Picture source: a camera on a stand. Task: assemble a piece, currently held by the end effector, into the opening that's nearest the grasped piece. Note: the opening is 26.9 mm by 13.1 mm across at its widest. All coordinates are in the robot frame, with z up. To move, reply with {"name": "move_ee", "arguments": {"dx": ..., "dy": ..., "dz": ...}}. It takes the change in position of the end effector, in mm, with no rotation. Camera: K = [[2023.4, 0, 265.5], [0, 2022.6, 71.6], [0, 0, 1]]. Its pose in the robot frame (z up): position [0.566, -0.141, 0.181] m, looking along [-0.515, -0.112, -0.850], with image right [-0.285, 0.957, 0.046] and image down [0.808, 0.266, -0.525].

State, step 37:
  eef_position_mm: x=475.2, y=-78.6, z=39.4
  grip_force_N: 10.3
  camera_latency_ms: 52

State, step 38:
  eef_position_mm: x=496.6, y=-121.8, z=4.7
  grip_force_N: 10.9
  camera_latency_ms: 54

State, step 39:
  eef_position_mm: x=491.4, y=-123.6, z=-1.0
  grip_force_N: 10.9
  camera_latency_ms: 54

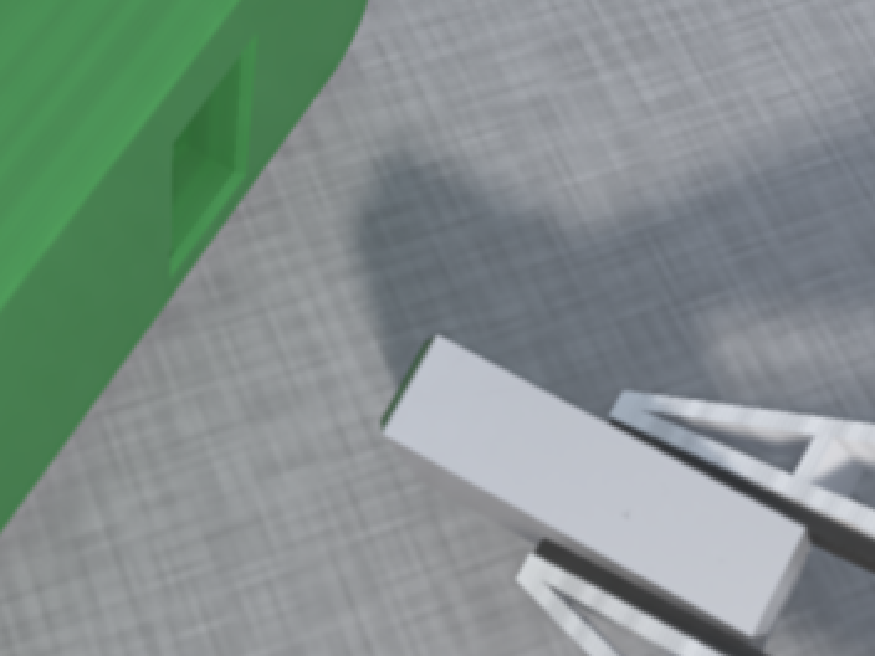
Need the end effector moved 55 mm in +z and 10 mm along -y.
{"name": "move_ee", "arguments": {"dx": 0.0, "dy": -10.0, "dz": 55.0}}
